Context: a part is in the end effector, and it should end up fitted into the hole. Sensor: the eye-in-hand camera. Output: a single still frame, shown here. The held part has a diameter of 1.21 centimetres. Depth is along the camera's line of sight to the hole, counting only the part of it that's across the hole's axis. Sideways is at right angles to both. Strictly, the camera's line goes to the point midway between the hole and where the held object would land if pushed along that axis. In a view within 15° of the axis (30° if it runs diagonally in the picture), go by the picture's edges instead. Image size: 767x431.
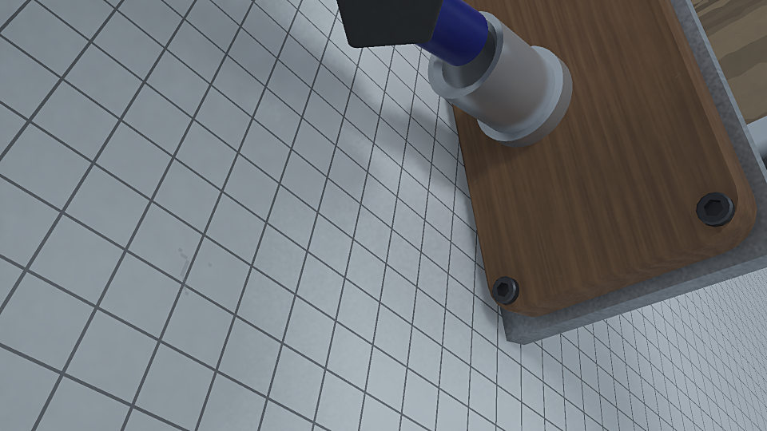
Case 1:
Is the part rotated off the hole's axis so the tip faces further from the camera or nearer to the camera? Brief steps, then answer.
Tip at (464, 38)
10 mm back along its center line: (434, 19)
If it were straight, that would be at (434, 15)
The difference has a component of 2.4 px nearer to the camera
At about 3.11 px/mm, that's 2.4 / 3.11 = 0.8 mm
Its tail end leans asin(0.8 / 10) = 5° that way, so its tip points further from the camera
Final answer: further
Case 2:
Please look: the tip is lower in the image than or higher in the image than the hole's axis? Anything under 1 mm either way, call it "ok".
higher
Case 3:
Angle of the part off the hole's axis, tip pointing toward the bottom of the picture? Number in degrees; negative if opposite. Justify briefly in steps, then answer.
Tip at (464, 38)
10 mm back along its center line: (434, 19)
If it were straight, that would be at (434, 15)
The difference has a component of 2.8 px toward the bottom of the picture
At about 5.22 px/mm, that's 2.8 / 5.22 = 0.5 mm
Its tail end leans asin(0.5 / 10) = 3° that way, so its tip points toward the top of the picture
Final answer: -3
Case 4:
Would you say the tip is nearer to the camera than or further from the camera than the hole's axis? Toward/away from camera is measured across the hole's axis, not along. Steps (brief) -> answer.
Tip at (464, 38), hole at (463, 54)
Gap along the axis ≈ 4.0 mm
Pushed straight in, it lands at (475, 46)
Its miss has a component of 4.6 px nearer to the camera
Scale that way ≈ 3.11 px/mm
Offset = 4.6 / 3.11 = 1.5 mm
Final answer: nearer
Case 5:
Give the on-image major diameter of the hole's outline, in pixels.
68 px
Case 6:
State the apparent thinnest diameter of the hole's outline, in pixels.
44 px
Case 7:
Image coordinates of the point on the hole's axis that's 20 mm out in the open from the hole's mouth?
(402, 10)
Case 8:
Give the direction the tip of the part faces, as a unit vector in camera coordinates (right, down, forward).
[0.68, 0.17, 0.72]
